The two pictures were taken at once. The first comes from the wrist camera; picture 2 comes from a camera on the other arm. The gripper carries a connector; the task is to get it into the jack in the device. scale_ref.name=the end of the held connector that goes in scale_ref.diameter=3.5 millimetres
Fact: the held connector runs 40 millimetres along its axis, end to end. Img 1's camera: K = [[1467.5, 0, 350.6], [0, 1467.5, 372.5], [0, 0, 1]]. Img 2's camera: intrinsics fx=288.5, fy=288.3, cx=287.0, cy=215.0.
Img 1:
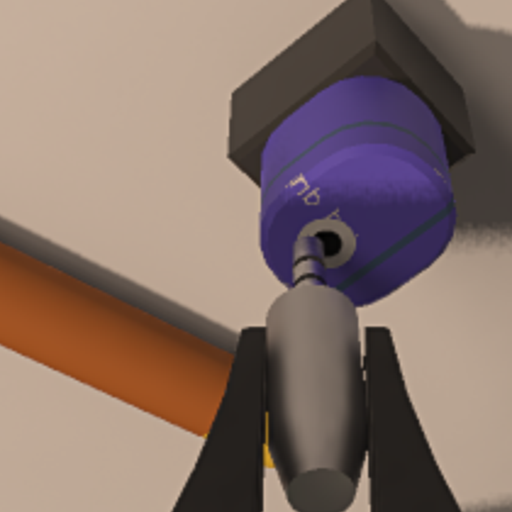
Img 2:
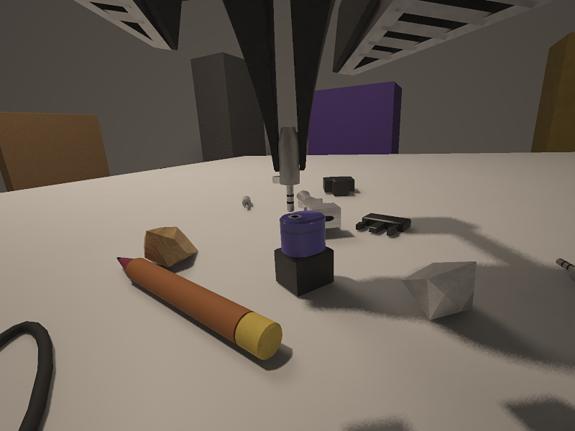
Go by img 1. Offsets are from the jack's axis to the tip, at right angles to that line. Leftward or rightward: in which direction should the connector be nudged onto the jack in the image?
Rightward

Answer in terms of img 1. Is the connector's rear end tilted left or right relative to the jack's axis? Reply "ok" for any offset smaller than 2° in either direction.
ok

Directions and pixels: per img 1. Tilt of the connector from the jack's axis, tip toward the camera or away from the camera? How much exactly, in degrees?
2° toward

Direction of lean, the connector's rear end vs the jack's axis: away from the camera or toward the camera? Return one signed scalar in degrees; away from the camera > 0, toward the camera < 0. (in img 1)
2

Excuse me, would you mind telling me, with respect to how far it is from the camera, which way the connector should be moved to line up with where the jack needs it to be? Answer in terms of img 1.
Farther from the camera
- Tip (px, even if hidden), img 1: (308, 246)
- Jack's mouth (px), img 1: (326, 243)
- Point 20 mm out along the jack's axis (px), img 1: (330, 348)
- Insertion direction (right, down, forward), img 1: [-0.03, -0.60, 0.80]
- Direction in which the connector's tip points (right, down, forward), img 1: [-0.05, -0.63, 0.78]
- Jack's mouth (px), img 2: (294, 216)
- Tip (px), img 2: (290, 211)
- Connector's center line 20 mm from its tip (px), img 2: (289, 170)
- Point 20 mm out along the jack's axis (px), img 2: (293, 175)
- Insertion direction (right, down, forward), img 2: [0.05, 0.96, 0.27]
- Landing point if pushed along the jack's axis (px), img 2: (290, 215)
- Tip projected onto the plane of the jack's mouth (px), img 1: (307, 234)
